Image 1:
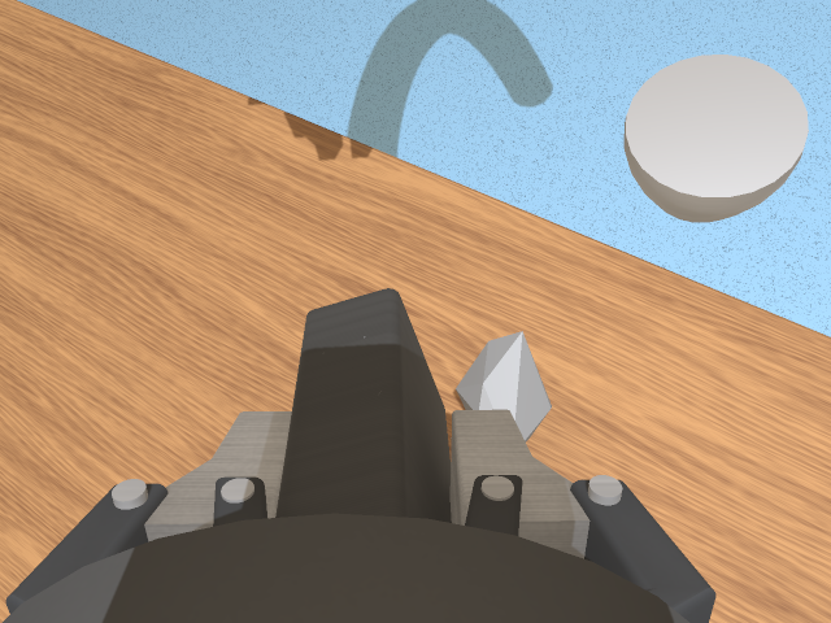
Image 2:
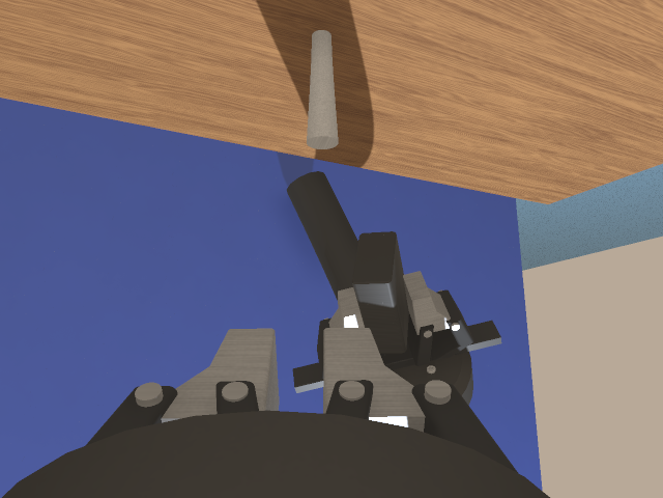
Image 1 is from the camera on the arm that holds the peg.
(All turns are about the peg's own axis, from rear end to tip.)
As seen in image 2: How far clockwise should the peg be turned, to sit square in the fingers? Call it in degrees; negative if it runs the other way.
-18
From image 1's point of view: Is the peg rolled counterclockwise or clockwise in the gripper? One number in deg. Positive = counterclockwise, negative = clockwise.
+18
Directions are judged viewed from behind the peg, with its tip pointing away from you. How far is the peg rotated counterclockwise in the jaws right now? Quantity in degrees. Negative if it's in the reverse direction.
+18
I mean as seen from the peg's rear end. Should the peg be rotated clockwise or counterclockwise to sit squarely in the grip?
Clockwise
